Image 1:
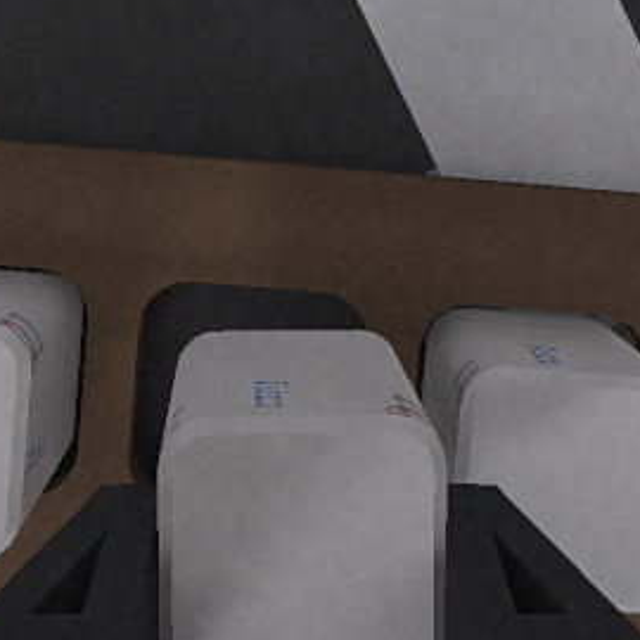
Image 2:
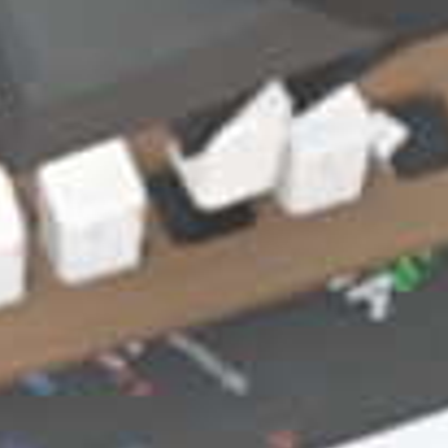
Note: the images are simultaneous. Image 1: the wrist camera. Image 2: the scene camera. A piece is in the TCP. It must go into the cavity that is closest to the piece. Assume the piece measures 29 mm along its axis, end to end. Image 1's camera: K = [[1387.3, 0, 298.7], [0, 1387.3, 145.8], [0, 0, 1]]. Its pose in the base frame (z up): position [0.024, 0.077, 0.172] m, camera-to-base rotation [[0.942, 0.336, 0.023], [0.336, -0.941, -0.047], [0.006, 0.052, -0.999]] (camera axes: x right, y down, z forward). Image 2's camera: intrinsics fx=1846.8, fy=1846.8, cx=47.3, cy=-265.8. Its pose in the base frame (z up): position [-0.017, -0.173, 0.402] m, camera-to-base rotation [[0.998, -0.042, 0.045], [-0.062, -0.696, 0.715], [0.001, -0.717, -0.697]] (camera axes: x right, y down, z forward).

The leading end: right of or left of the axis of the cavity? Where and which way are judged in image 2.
right
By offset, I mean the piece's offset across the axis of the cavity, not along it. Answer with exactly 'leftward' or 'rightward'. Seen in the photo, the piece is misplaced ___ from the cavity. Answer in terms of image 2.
rightward
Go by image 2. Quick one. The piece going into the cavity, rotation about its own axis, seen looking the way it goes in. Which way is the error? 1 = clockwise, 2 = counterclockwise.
2
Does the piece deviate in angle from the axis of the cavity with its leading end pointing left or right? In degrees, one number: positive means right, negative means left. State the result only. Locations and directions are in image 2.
-2
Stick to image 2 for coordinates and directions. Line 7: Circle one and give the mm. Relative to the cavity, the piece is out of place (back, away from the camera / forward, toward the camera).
Back, away from the camera, 1.6 mm
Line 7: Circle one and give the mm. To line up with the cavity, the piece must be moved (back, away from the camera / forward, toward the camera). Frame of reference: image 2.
Forward, toward the camera, 1.6 mm
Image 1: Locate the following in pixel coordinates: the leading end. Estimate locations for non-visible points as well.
(288, 437)
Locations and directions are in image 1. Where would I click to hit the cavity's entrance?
(248, 400)
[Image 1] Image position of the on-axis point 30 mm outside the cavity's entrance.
(235, 497)
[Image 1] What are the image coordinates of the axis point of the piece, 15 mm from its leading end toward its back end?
(294, 493)
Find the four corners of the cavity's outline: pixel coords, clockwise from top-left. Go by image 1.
(142, 277), (372, 296), (353, 522), (124, 504)
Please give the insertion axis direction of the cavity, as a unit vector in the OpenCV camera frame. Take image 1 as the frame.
[-0.01, -0.05, 1.00]
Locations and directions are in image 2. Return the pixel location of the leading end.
(220, 164)
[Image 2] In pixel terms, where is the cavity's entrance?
(201, 196)
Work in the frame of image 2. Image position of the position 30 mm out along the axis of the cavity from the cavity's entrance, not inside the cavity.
(209, 119)
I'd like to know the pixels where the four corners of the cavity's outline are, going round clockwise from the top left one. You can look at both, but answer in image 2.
(138, 170), (227, 143), (265, 224), (173, 252)
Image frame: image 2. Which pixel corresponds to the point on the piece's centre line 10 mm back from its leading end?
(225, 138)
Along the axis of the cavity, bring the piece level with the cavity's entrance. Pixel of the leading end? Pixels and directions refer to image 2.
(217, 192)
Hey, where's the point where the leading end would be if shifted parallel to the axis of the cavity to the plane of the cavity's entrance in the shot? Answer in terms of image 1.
(288, 405)
